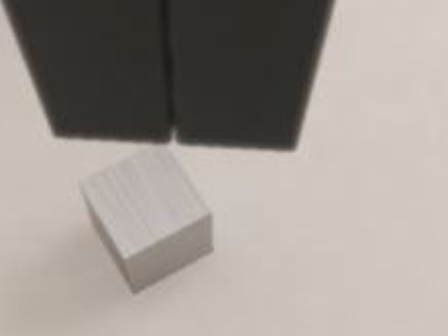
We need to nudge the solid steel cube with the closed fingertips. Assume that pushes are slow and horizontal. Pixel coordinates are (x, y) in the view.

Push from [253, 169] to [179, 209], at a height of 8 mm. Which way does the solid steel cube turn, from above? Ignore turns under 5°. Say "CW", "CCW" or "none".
none
